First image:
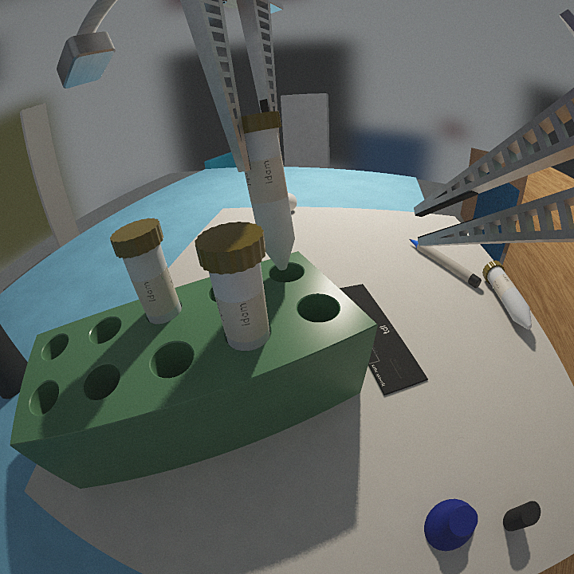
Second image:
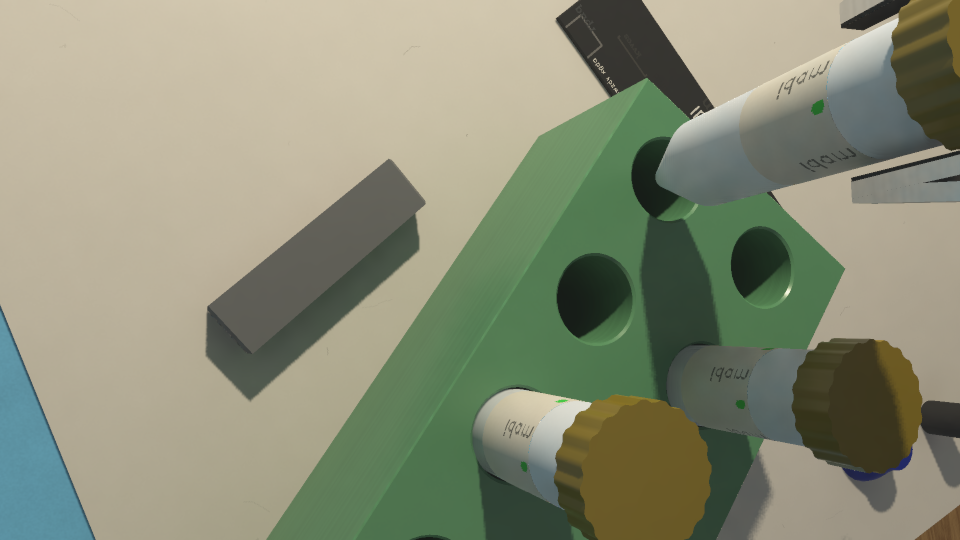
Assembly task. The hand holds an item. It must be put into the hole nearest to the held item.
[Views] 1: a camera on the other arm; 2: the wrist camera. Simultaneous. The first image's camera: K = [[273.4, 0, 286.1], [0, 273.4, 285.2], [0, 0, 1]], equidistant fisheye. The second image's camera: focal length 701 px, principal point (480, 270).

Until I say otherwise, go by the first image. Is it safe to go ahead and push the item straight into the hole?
Not yet. Swing the item's back end 5.7 degrees right and 3.3 degrees toward the camera, pivoting on its tip. Shift the item 2.3 mm right and 1.4 mm toward the camera. Then guide it straight in.
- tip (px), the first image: (282, 268)
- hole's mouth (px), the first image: (286, 271)
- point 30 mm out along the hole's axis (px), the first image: (283, 231)
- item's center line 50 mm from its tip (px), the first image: (269, 196)
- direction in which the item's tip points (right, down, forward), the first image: [0.16, 0.83, 0.54]
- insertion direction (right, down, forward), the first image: [0.06, 0.81, 0.59]
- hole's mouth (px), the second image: (667, 179)
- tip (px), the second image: (664, 177)
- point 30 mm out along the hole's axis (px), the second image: (744, 156)
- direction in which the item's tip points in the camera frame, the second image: [-0.27, 0.07, 0.96]
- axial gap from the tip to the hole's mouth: 2.0 mm
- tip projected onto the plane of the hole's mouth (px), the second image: (660, 179)
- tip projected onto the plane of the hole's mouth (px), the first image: (282, 270)
